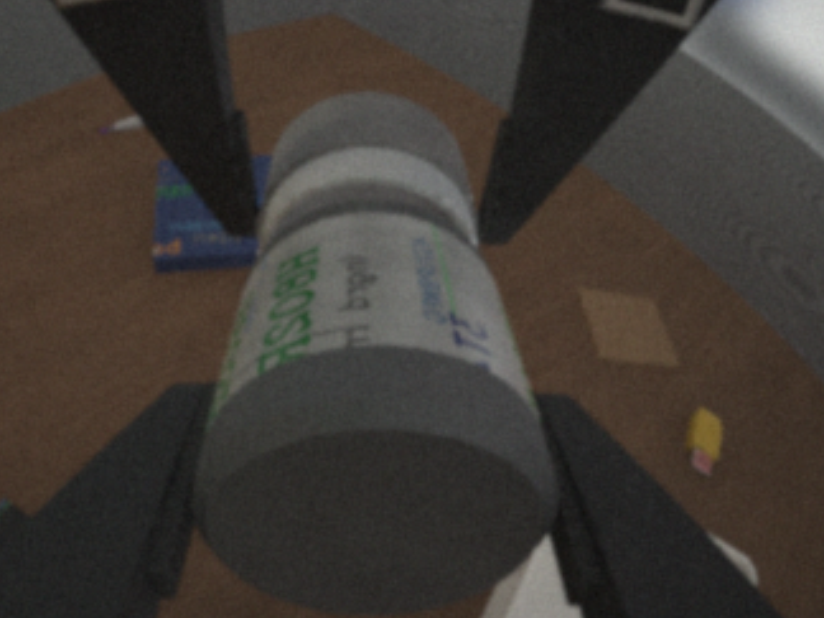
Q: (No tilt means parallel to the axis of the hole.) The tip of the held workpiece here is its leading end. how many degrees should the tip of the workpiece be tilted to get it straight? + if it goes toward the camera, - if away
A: +10°
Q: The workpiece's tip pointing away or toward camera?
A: away
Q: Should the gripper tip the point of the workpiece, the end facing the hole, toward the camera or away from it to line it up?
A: Toward the camera
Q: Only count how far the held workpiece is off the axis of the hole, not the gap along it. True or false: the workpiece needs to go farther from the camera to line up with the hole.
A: True
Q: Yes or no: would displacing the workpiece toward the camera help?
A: No
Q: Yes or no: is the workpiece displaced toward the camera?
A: Yes
